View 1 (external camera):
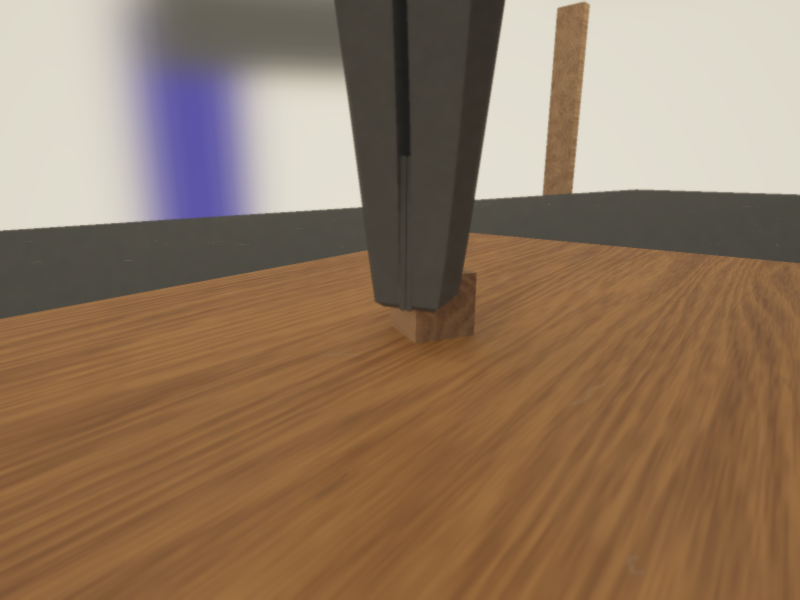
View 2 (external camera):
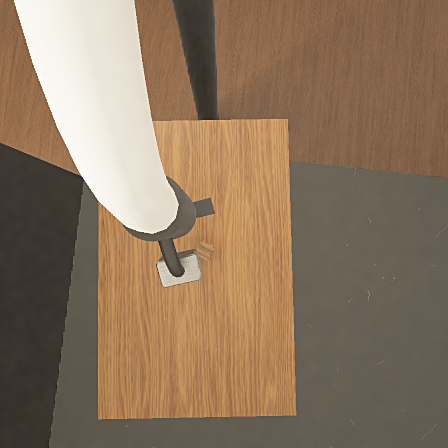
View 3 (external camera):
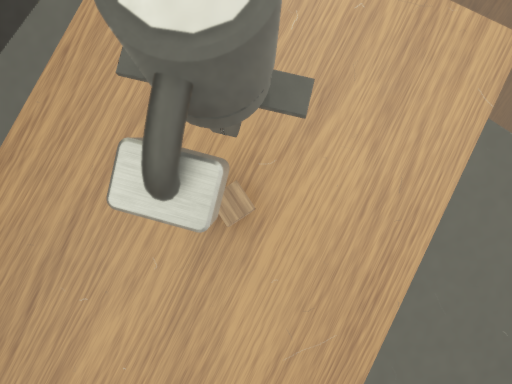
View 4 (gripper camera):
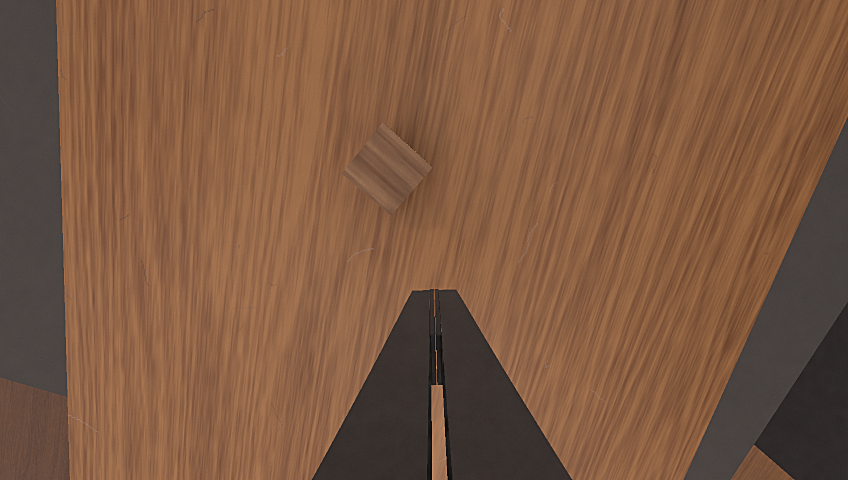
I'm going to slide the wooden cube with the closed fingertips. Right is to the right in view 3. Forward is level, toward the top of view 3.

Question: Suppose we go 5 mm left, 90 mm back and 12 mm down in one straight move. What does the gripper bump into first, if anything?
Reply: The wooden cube
